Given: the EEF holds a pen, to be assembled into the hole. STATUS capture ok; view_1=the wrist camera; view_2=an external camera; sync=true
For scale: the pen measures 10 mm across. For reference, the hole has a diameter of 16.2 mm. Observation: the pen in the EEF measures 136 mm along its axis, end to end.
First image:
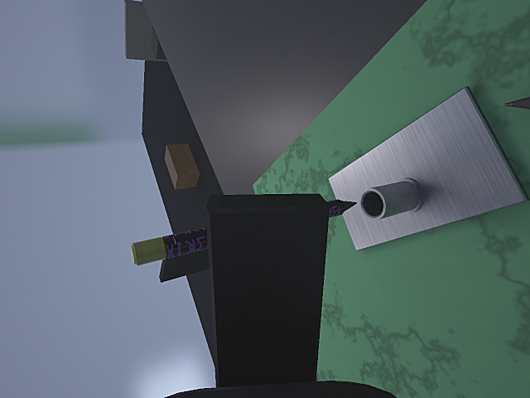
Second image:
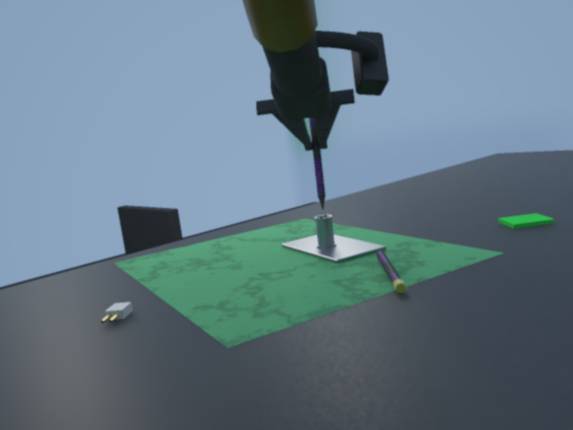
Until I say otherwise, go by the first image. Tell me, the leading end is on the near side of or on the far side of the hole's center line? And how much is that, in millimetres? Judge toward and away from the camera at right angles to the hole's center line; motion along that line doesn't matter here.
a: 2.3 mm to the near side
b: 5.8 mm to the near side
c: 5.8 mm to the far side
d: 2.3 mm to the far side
c

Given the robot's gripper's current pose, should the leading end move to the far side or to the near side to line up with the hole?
near side

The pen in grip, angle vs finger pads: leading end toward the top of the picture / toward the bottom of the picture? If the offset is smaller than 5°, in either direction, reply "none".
none

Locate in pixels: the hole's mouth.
(371, 204)

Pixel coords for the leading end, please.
(356, 203)

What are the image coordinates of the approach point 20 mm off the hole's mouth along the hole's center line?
(349, 209)

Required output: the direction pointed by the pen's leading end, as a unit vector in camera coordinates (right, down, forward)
[0.85, -0.16, 0.50]

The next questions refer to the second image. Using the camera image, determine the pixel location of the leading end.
(323, 210)

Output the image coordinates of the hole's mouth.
(323, 216)

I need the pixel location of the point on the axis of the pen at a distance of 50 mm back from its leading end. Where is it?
(318, 170)

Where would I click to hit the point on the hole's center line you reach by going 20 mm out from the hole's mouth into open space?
(321, 200)

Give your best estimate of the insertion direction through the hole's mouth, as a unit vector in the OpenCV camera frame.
[0.12, 0.98, 0.17]

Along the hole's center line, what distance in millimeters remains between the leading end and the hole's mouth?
6.9 mm

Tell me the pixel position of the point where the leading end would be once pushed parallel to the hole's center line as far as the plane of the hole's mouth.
(323, 215)

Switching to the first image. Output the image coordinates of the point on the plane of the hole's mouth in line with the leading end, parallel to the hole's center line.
(363, 201)

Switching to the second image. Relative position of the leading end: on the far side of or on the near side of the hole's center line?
far side
